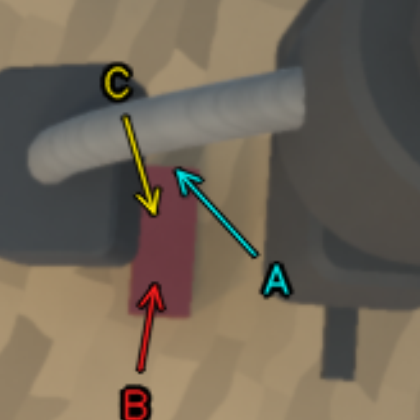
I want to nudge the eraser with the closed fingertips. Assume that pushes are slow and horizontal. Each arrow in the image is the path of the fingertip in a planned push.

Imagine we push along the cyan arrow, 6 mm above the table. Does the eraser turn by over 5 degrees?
Yes.
